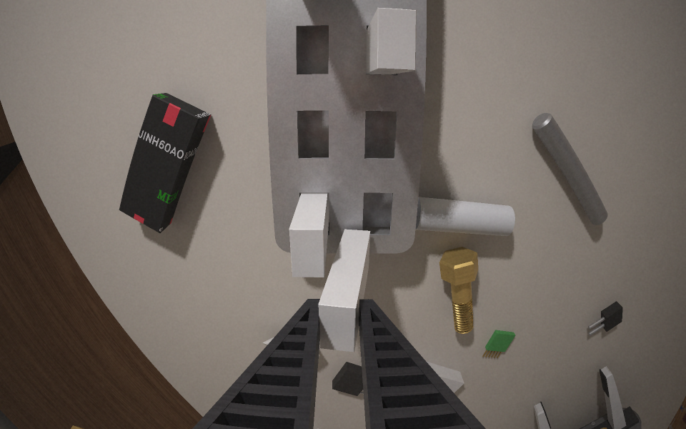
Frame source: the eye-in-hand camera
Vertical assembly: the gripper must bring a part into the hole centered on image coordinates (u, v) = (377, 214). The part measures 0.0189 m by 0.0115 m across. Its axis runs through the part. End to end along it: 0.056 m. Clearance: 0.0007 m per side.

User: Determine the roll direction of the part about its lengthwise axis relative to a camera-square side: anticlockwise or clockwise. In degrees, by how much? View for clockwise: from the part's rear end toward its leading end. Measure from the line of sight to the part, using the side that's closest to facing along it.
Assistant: 10.6° anticlockwise
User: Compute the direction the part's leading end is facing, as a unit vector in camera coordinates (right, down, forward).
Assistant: [0.15, -0.38, 0.91]
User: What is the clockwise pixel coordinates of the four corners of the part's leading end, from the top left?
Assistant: [344, 229], [370, 230], [368, 267], [344, 265]
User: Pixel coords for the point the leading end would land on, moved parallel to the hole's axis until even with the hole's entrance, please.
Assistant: [356, 246]
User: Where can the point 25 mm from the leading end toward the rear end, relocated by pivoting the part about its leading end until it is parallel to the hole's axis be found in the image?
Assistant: [359, 278]
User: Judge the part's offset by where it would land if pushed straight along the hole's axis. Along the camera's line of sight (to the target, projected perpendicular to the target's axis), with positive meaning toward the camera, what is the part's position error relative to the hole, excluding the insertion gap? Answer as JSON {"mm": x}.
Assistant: {"mm": -14}
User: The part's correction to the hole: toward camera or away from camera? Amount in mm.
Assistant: Toward camera, 14 mm.
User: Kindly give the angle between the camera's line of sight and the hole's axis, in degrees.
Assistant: 22.6
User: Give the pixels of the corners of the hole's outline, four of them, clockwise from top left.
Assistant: [363, 192], [393, 193], [390, 235], [362, 235]
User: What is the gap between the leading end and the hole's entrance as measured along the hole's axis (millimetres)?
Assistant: 2
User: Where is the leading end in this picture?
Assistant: [356, 248]
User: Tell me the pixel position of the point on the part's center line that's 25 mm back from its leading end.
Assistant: [349, 278]
